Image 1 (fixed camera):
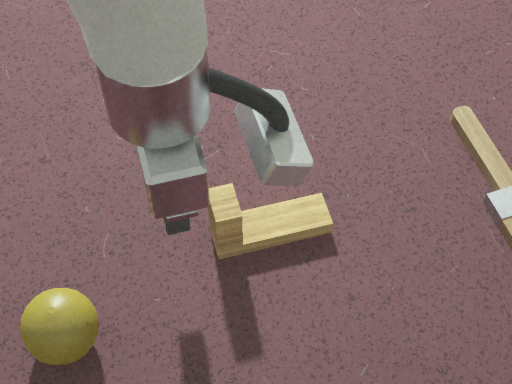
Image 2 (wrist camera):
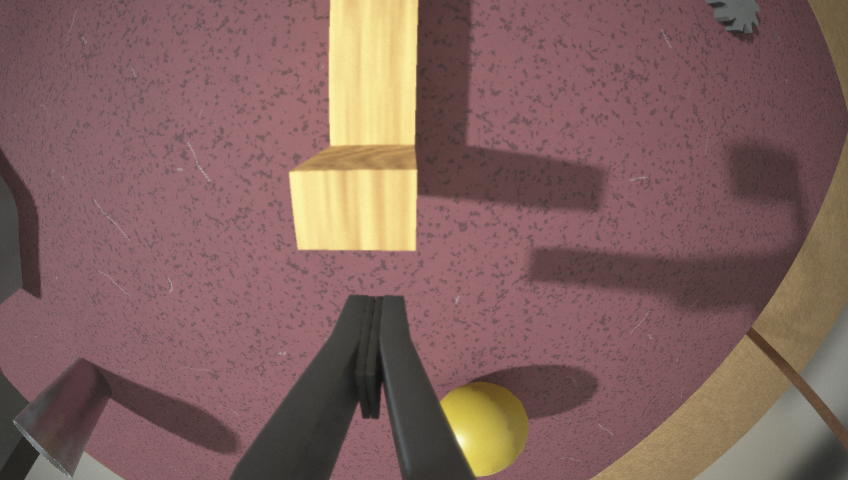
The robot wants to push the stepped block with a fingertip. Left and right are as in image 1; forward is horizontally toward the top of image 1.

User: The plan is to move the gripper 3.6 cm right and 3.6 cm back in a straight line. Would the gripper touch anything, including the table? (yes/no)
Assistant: no
